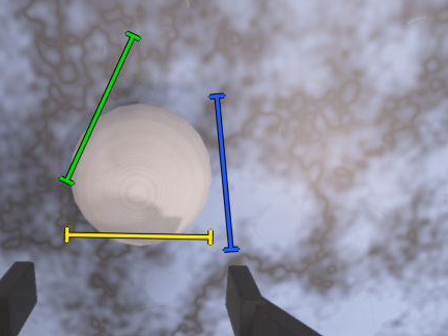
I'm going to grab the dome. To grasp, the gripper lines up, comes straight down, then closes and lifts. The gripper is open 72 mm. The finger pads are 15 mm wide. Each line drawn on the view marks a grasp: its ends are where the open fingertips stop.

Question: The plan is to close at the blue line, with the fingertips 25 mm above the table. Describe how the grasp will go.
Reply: The fingers miss it, and close on air.
